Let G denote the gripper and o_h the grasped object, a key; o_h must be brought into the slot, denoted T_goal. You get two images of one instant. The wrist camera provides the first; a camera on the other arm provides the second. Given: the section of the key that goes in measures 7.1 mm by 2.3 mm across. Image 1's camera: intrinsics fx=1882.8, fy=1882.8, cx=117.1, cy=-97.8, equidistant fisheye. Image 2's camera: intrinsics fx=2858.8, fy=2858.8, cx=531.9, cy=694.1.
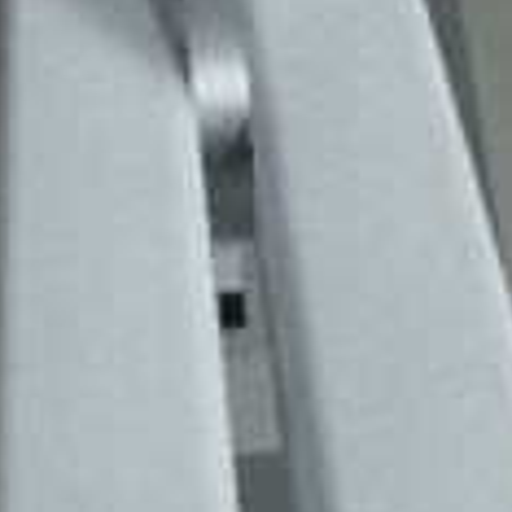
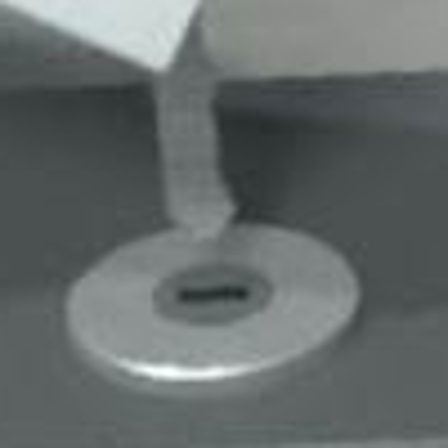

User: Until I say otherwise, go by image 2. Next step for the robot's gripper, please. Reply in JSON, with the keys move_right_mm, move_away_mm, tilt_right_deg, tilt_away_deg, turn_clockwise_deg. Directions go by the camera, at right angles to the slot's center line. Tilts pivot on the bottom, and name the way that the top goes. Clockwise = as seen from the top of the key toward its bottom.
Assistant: {"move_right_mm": 0.0, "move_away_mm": -0.1, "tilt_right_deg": 0, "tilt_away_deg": 0, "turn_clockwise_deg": 0}
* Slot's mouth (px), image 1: (228, 290)
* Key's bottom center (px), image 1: (225, 263)
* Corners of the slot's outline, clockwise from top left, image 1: (208, 252), (239, 249), (247, 328), (216, 331)
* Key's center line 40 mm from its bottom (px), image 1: (213, 63)
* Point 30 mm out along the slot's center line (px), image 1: (220, 165)
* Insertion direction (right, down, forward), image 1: [0.07, 0.50, 0.86]
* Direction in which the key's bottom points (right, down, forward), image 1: [0.07, 0.51, 0.86]
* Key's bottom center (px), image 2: (205, 233)
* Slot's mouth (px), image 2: (212, 294)
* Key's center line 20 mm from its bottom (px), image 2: (187, 56)
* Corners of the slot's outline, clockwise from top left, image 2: (177, 289), (249, 286), (248, 300), (175, 303)
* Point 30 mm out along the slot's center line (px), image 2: (183, 31)
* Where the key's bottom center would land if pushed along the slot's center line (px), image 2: (212, 294)
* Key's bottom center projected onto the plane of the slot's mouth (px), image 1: (226, 290)
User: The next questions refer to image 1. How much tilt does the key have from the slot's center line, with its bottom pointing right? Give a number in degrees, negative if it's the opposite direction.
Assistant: -0.2
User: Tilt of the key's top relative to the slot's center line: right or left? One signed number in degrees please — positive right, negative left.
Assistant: +0.2
